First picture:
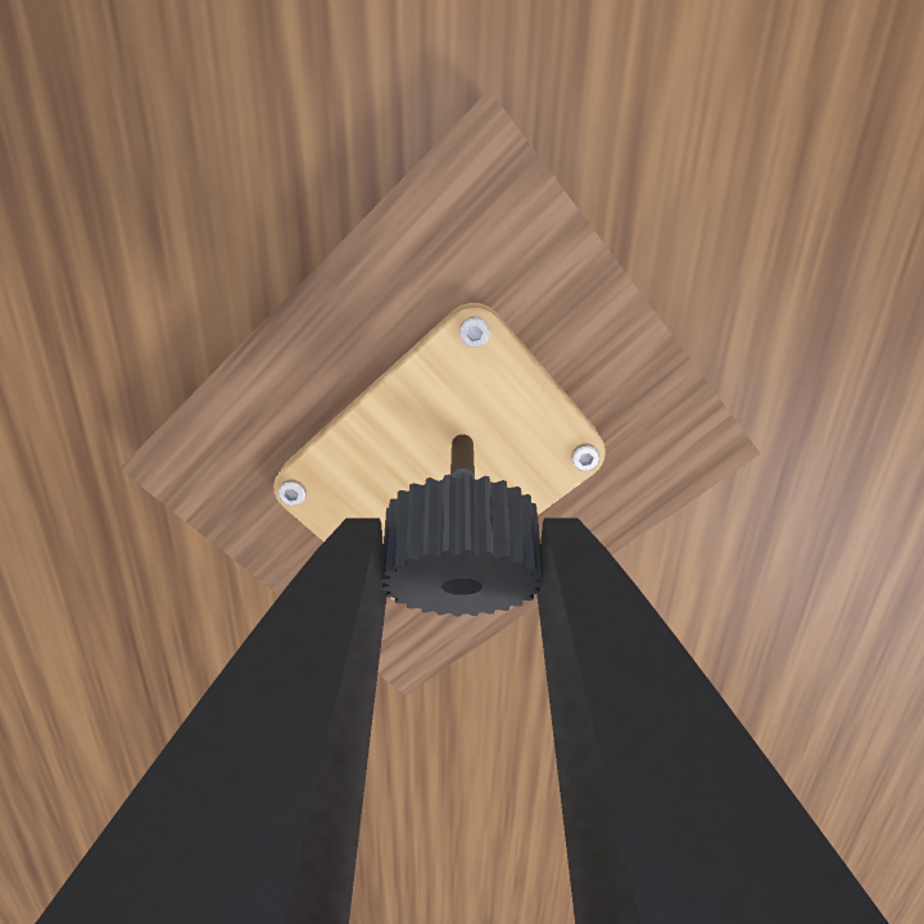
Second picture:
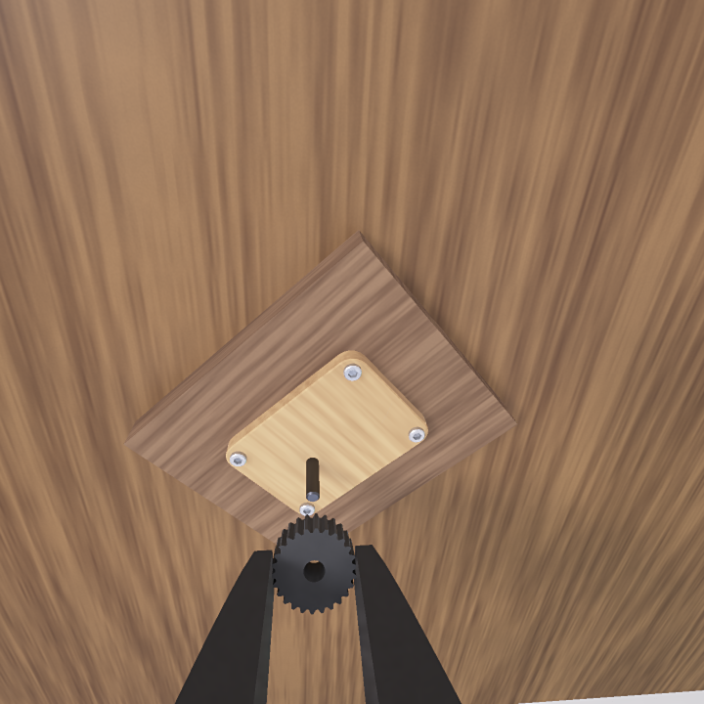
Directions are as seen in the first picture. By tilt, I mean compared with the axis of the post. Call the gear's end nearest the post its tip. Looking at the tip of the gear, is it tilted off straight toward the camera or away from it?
Toward

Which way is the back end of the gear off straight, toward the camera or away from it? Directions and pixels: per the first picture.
Away from the camera, by 30°.

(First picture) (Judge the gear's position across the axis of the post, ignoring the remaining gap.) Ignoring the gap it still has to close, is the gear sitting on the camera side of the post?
Yes

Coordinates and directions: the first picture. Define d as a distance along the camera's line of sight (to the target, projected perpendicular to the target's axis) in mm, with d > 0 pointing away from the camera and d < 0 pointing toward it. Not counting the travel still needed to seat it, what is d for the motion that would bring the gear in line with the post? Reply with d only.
3.6
